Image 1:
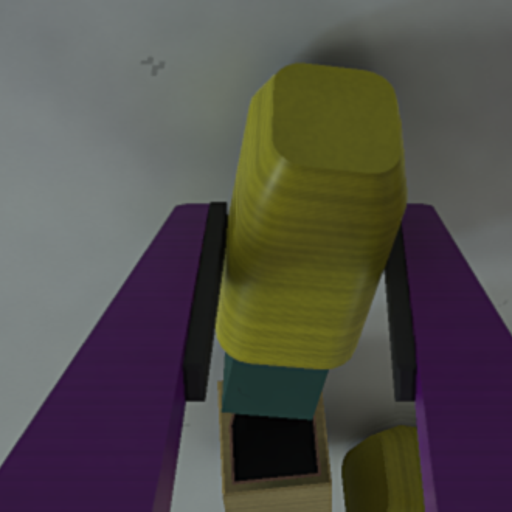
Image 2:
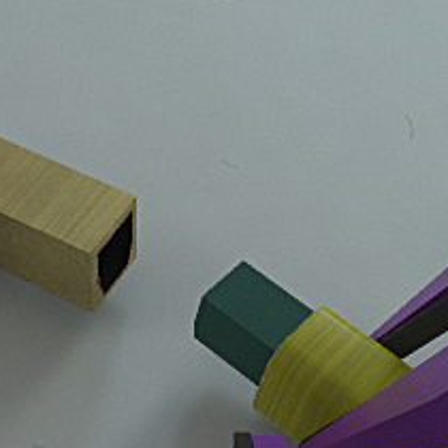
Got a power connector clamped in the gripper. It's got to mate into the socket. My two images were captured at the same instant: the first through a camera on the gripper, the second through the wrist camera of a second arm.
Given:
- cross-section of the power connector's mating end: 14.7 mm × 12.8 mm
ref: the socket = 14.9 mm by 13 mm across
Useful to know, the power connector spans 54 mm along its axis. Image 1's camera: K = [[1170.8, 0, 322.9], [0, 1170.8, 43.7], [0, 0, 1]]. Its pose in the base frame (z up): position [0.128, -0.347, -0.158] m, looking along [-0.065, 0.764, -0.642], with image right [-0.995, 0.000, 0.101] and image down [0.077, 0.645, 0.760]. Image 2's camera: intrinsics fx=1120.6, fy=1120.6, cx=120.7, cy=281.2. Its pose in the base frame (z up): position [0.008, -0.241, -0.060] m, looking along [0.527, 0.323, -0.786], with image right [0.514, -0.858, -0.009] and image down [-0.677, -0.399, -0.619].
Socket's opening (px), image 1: [272, 430]
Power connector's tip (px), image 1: [268, 370]
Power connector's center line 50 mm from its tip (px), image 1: [329, 139]
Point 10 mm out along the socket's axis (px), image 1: [270, 404]
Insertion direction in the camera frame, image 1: [0.00, 0.65, 0.76]
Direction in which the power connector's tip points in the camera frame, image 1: [-0.17, 0.72, 0.67]
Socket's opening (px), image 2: [115, 256]
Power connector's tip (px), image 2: [214, 301]
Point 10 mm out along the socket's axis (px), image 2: [159, 276]
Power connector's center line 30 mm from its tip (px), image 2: [341, 396]
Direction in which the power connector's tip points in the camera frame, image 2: [-0.75, -0.57, 0.34]
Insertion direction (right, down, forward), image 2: [-0.86, -0.40, 0.32]
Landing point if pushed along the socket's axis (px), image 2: [115, 256]
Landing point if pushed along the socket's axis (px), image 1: [273, 430]
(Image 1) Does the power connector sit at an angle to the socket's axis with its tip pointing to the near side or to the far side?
Near side
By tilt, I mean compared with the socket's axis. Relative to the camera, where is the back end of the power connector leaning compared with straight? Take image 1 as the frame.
Away from the camera
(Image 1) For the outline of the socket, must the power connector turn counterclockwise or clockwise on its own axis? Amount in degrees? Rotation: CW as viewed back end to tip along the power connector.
Counterclockwise, 6°
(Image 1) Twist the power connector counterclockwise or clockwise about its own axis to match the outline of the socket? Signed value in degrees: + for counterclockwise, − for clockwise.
6
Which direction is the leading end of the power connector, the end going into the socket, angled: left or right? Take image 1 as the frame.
left
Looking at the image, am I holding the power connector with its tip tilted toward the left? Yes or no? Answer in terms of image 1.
Yes
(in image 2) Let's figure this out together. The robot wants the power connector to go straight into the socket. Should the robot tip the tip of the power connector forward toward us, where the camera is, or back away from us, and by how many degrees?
Forward toward us, 2 degrees.
